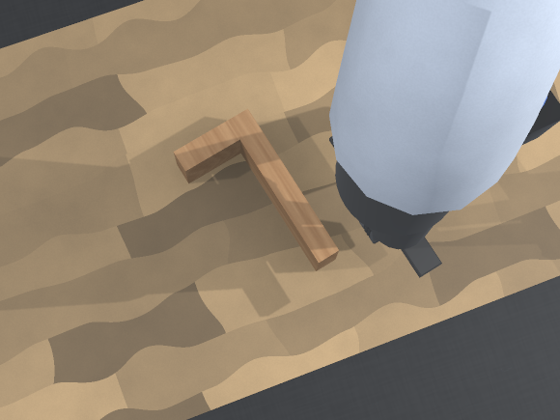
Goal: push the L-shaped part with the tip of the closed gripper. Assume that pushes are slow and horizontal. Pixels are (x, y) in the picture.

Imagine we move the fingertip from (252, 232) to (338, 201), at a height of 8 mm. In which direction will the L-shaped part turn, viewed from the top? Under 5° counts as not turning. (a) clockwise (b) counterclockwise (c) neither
b

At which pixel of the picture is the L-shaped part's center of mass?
(261, 180)

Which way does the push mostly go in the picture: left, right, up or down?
right
